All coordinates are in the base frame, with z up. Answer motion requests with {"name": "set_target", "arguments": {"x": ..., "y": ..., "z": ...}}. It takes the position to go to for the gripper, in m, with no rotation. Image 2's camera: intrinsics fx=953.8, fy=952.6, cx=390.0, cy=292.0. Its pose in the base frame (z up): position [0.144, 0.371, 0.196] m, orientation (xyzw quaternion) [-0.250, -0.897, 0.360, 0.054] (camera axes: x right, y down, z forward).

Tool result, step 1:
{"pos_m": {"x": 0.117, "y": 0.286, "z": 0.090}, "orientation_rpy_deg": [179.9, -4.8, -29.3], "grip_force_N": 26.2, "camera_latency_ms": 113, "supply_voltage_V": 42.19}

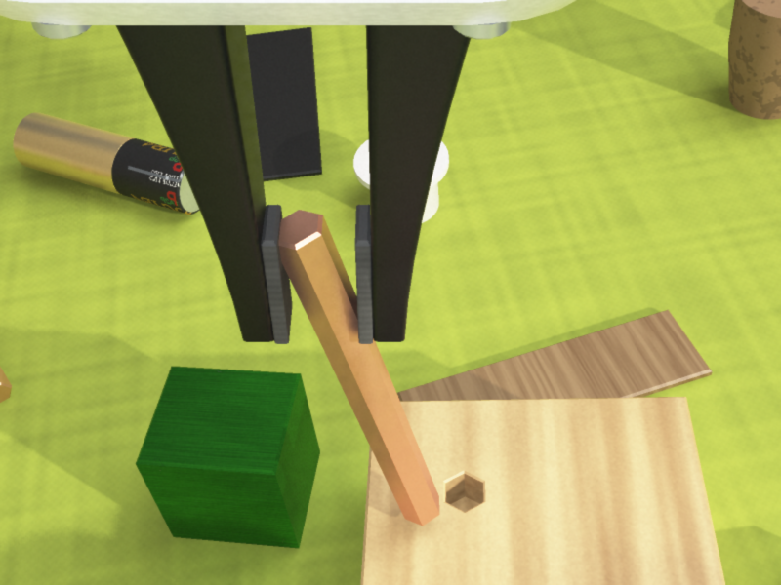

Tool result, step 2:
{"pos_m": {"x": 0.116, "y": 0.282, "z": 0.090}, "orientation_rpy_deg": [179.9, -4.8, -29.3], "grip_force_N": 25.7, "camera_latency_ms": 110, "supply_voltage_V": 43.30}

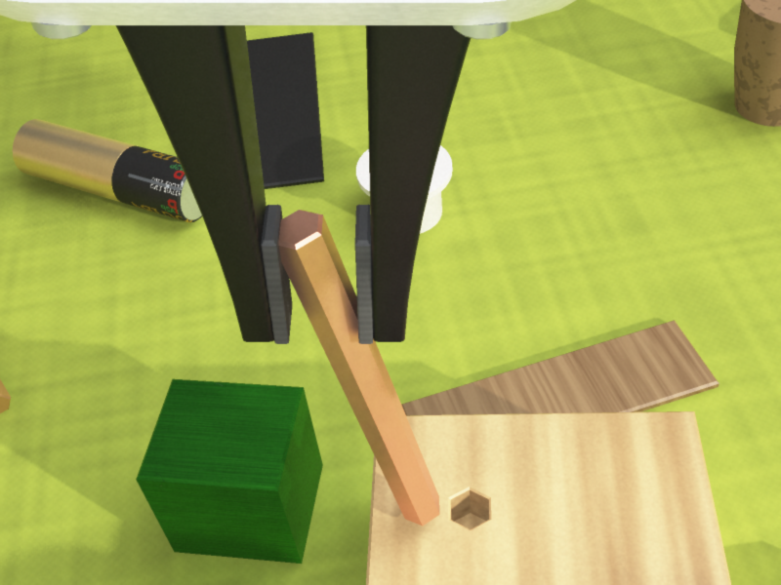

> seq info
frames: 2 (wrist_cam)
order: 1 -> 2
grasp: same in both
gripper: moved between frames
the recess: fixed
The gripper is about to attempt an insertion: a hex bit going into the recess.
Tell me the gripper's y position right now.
0.282 m

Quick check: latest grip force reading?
25.7 N
